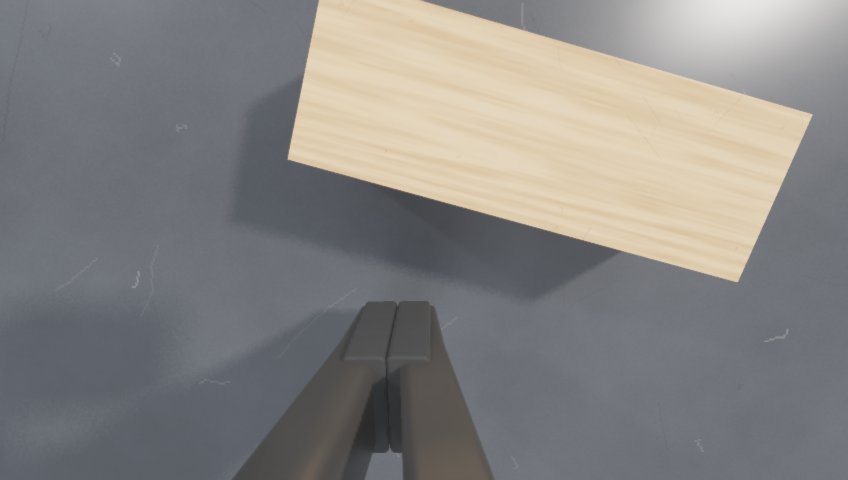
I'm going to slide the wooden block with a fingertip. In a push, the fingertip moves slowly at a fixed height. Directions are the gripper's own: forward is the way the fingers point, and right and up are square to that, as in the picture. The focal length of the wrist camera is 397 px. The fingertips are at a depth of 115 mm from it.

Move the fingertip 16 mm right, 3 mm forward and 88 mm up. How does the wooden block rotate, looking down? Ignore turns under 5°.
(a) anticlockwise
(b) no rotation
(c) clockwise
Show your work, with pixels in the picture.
The push goes from (399, 339) to (454, 5).
In the picture, it goes mostly up.
The center of mass is at (521, 142).
The push's line passes left of the center of mass.
Pushing up, left of the center of mass, turns it clockwise.
Answer: c

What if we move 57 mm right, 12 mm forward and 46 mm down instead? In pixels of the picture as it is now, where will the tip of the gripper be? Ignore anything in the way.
(570, 444)
